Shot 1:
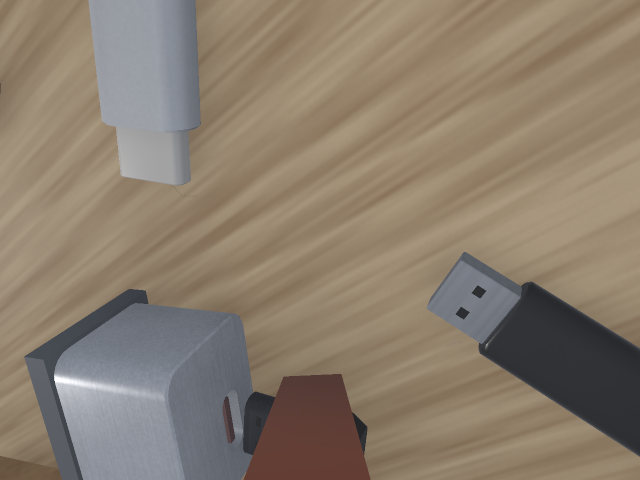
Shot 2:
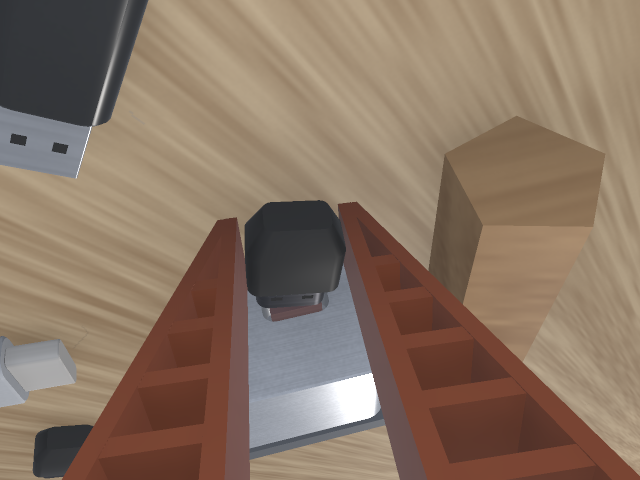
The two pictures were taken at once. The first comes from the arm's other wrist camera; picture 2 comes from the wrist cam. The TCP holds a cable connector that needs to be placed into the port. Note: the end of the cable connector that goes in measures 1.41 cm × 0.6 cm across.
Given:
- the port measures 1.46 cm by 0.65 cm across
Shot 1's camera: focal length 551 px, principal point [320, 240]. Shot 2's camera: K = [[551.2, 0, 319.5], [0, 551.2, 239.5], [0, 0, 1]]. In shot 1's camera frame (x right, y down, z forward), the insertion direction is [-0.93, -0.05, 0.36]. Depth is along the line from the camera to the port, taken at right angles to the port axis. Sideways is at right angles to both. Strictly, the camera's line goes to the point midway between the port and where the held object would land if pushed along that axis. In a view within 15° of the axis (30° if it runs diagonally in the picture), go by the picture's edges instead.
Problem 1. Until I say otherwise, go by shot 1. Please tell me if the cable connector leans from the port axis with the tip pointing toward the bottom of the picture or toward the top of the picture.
up
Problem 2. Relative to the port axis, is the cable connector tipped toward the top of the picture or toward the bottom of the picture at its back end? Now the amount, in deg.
6° down
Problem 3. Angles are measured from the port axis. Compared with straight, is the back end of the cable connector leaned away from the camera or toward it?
Away from the camera
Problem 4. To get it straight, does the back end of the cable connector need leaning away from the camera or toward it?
Toward the camera
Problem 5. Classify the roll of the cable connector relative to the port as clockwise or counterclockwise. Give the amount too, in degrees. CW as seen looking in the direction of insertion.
5° clockwise
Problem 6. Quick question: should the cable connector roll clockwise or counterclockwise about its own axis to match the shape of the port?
counterclockwise
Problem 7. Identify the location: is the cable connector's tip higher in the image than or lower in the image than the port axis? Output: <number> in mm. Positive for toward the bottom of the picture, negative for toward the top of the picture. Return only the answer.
-0.4
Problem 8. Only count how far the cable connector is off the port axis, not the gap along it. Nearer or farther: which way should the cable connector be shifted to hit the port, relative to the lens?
Farther
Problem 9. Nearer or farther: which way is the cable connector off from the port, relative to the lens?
Nearer
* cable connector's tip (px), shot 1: [249, 421]
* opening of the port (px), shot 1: [233, 420]
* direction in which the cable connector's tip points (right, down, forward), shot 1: [-0.93, -0.18, 0.31]
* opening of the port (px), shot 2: [295, 303]
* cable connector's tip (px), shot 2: [289, 294]
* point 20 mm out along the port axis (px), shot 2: [286, 249]
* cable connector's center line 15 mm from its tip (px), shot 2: [293, 251]
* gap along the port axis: 4.5 mm
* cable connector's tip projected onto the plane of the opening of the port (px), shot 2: [291, 305]
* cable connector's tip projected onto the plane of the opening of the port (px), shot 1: [231, 418]
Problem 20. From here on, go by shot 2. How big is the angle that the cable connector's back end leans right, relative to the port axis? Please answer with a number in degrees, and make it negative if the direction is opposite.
+8
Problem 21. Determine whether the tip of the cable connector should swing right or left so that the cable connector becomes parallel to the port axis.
right
